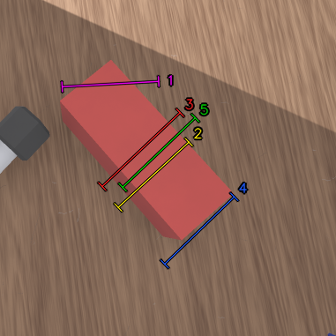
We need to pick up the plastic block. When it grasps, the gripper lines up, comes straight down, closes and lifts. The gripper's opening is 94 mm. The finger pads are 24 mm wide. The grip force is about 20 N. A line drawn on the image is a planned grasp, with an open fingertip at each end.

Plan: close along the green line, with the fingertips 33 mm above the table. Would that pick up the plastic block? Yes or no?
Yes
